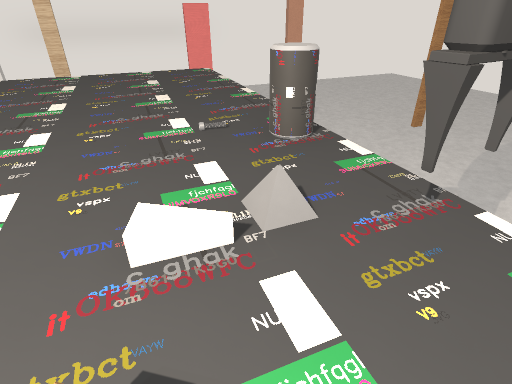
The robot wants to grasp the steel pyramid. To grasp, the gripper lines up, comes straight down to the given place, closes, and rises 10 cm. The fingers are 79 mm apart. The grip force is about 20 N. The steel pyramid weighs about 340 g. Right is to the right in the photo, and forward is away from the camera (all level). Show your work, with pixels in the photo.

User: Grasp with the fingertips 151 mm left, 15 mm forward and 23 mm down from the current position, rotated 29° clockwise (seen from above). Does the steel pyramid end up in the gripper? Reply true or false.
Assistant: Open fingertips: [221, 179] and [312, 179]
Their height above the table: 32 mm
Way in: clear.
The fingers overlap it by 12 mm from their tips.
They meet a corner or a slope.
That's too steep for friction to hold.
Answer: false
